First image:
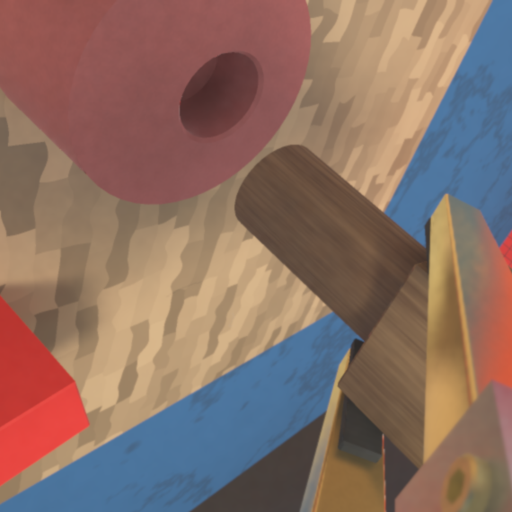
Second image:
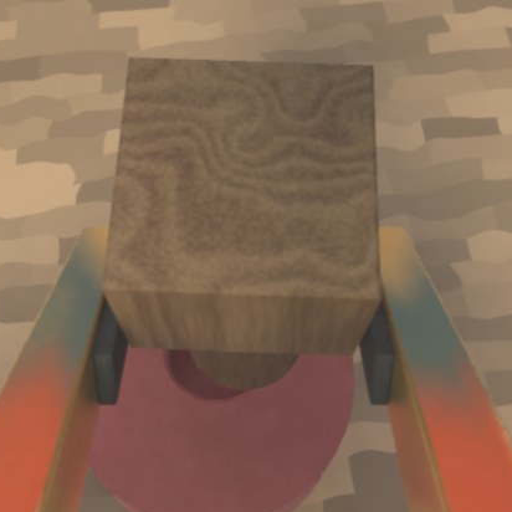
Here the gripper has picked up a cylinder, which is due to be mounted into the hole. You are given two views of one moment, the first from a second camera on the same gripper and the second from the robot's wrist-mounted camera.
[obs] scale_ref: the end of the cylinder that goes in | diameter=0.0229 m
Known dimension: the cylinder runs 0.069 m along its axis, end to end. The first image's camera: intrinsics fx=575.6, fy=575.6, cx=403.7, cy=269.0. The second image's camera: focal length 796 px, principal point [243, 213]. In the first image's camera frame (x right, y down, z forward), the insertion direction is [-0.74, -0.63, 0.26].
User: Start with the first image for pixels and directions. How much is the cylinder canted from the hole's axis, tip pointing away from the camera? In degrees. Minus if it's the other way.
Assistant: 3.1
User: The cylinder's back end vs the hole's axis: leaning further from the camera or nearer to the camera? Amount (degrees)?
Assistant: 3.1° nearer
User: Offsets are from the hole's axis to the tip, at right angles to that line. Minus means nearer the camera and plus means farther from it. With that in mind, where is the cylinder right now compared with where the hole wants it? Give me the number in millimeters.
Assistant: -2.2 mm
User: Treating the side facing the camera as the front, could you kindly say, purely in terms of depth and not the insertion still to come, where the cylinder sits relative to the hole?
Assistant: In front of it
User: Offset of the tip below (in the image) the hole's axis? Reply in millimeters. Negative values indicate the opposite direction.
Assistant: 7.8
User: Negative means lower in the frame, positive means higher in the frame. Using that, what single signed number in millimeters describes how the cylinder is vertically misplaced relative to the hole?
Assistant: -7.8 mm
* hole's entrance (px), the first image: [223, 98]
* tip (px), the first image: [276, 187]
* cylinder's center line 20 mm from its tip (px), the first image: [335, 240]
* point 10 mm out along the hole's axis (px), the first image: [250, 121]
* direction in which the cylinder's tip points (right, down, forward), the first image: [-0.72, -0.63, 0.31]
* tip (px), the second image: [245, 331]
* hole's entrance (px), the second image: [217, 347]
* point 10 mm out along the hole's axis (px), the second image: [217, 333]
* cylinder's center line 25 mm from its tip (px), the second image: [245, 290]
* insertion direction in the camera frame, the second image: [-0.01, 0.46, 0.89]
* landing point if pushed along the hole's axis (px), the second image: [243, 371]
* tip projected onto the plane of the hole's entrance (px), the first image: [197, 119]
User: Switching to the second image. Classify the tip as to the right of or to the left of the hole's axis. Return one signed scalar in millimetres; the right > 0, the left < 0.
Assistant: 5.8
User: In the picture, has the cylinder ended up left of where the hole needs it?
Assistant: No
